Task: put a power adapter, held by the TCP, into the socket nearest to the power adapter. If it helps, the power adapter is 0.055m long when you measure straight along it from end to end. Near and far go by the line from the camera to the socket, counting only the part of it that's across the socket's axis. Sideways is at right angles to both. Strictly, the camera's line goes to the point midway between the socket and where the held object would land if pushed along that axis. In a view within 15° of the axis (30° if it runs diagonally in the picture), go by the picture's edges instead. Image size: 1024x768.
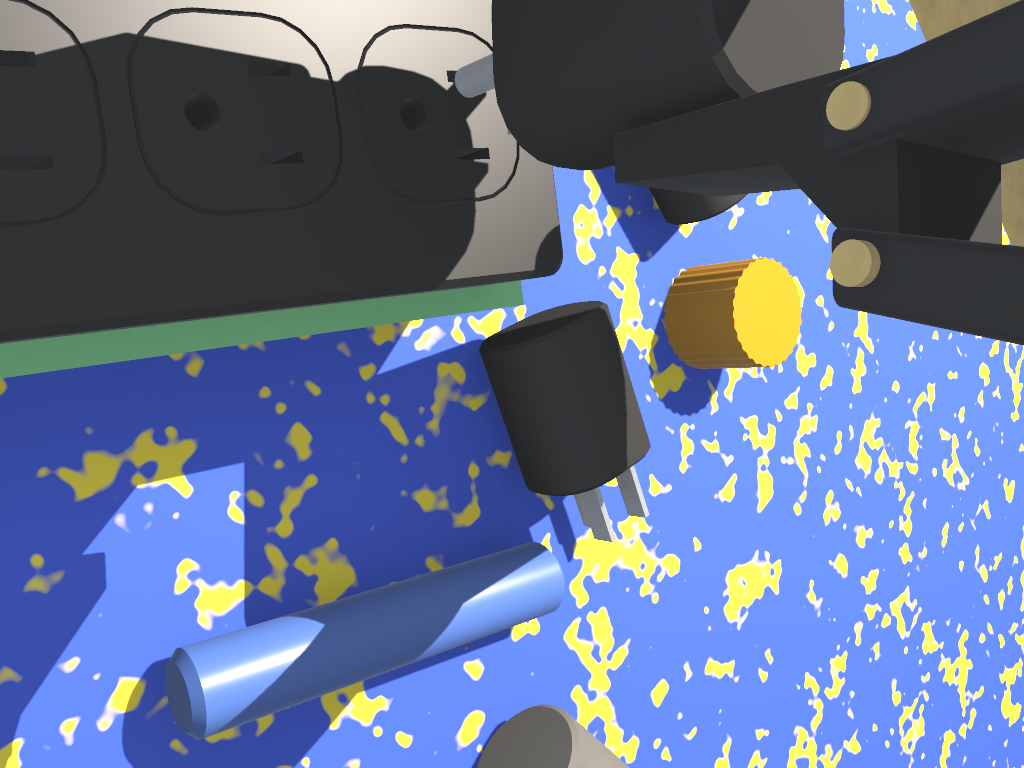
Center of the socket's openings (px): [443, 115]
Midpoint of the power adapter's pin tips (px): [495, 88]
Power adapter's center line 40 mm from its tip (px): [682, 13]
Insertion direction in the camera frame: [-0.61, 0.00, 0.79]
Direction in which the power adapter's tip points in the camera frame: [-0.61, 0.01, 0.79]
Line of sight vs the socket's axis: 37°
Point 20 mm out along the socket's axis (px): [519, 85]
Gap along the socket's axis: 8.0 mm
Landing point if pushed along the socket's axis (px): [466, 100]
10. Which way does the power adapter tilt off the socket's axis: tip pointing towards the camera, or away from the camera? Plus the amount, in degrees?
0°
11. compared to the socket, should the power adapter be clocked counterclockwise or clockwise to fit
counterclockwise
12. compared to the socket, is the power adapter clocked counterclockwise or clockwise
clockwise
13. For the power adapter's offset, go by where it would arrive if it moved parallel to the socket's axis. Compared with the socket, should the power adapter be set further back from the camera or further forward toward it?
Further forward
